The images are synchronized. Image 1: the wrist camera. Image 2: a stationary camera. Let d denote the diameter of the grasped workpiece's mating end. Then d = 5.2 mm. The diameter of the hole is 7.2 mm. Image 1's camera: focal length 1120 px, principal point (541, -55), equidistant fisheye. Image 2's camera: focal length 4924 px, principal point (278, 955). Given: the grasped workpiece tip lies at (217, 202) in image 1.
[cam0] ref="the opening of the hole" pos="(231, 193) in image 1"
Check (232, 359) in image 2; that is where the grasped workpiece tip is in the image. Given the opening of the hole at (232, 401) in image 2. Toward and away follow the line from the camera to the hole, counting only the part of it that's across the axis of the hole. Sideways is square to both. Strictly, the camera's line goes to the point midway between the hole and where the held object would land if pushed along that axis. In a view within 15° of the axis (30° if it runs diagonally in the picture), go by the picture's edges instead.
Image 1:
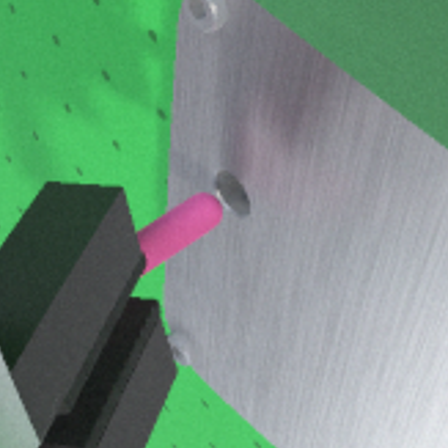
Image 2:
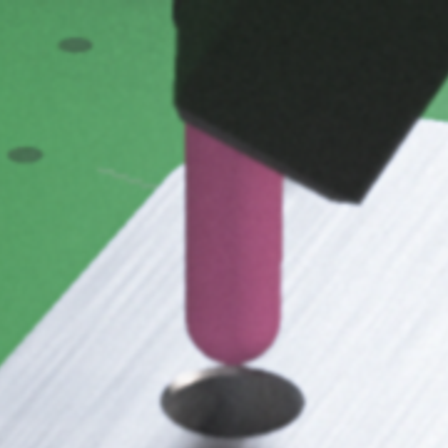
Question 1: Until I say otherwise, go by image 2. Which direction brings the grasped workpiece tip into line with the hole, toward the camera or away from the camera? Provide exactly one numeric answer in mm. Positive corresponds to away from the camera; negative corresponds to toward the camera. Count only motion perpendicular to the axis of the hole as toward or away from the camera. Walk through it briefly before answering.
Image 2: tip at (232, 359), hole at (232, 401)
Image 1: tip at (217, 202), hole at (231, 193)
Let g be the gap along the axis, d the offset away from image 2's camera, and s the offset to the right in image 2
s ≈ 0.0 mm
In image 2 it looks 2.3 mm out along the axis: 0.87 g + 0.5 d = 2.3
In image 1 it looks 2.3 mm out along the axis: 0.88 g - 0.3 d - 0.37 s = 2.3
Solving: g = 2.6 mm, d = 0.0 mm
=> 0.0
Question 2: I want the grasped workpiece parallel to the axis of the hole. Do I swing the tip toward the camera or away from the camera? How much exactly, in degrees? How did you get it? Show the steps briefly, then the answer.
If it were straight, the grasped workpiece would be seen about 61° from end-on
It's seen about 61° from end-on
Its back end leans 61 - 61 = 0°
=> 0 degrees
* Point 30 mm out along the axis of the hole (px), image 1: (61, 305)
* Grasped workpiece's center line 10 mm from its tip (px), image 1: (163, 238)
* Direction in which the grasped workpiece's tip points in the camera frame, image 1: [0.56, -0.35, 0.75]
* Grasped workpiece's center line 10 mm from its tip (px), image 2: (233, 190)
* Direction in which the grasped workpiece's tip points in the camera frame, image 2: [-0.01, 0.81, 0.59]
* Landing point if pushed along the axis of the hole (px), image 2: (232, 401)
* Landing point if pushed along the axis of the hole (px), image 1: (231, 193)
